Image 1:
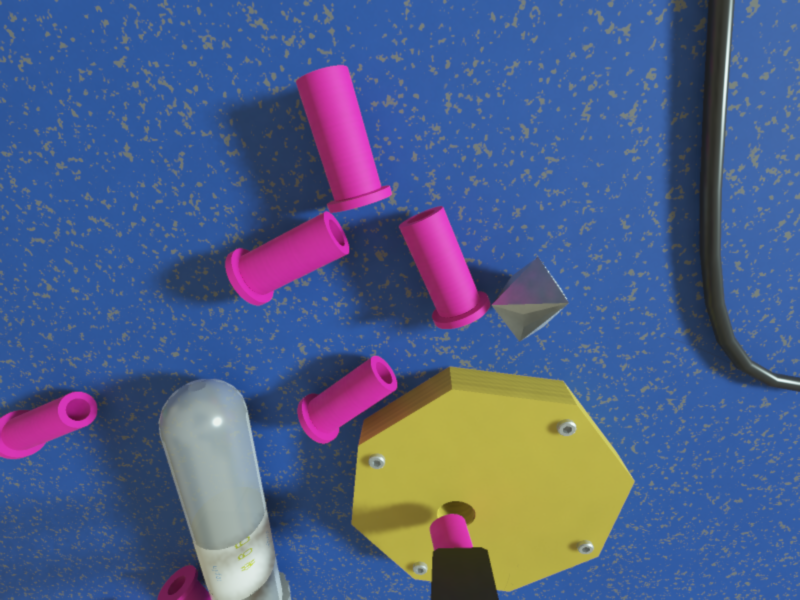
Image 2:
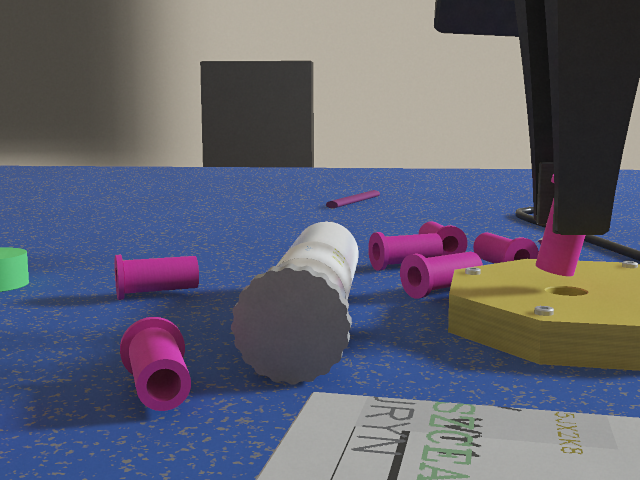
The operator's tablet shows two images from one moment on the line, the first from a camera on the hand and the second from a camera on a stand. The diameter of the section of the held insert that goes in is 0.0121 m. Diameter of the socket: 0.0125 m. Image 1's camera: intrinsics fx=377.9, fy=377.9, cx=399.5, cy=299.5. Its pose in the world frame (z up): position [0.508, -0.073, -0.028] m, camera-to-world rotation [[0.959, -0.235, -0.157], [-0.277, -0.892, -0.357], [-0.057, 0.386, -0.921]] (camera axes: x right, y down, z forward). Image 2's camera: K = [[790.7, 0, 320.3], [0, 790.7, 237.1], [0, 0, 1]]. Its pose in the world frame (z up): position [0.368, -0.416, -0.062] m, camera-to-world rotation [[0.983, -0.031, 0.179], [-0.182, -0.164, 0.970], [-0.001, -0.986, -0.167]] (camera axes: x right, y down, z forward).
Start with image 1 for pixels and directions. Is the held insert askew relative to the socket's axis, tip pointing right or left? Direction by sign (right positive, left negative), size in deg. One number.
-11
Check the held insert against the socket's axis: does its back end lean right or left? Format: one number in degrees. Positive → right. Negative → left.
11
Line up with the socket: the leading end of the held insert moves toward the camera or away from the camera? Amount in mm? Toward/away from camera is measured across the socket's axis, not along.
away, 2.7 mm
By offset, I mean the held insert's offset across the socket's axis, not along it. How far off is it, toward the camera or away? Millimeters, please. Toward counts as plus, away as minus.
+2.7 mm
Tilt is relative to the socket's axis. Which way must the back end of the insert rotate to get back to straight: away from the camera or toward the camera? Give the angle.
Toward the camera, 5°
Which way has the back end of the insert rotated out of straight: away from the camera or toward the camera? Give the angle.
Away from the camera, 5°
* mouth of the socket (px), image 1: (456, 514)
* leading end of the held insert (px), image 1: (447, 526)
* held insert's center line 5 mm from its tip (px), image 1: (451, 541)
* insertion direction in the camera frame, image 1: [0.06, -0.39, 0.92]
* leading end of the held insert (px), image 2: (554, 269)
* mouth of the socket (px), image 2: (566, 290)
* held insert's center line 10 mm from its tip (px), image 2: (562, 239)
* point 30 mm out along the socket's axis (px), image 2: (571, 195)
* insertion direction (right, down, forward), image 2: [0.00, 0.99, 0.17]
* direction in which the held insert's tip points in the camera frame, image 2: [-0.19, 0.95, 0.25]
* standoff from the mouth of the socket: 6.2 mm
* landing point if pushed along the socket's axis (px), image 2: (553, 288)
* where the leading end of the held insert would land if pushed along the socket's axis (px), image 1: (446, 509)
